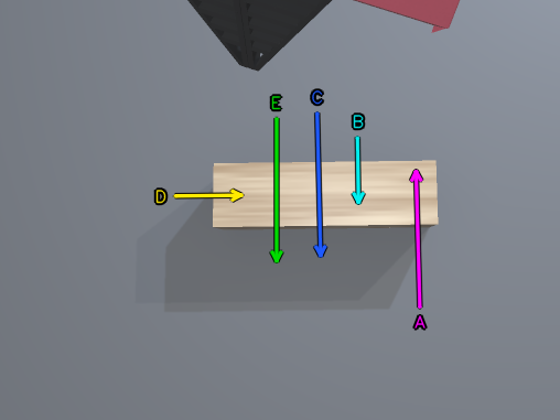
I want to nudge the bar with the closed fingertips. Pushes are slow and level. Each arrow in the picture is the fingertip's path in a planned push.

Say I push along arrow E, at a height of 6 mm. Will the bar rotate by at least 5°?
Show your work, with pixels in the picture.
The push goes from [276, 118] to [276, 260].
In the picture, it goes mostly down.
The center of mass is at [326, 196].
The push's line passes left of the center of mass.
Pushing down, left of the center of mass, turns it counterclockwise.
Answer: Yes
